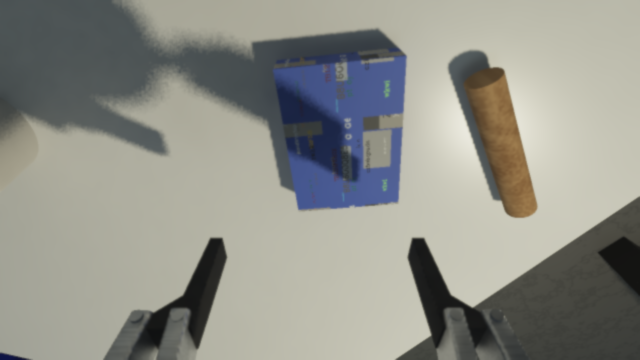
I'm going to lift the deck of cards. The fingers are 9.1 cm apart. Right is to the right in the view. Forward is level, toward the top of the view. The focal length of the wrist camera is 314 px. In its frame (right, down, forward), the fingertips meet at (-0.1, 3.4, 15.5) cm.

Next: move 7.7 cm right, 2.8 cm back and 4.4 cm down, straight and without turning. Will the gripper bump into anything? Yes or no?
No

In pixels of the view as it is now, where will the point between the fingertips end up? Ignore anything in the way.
(434, 227)

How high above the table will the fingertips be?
1.5 cm
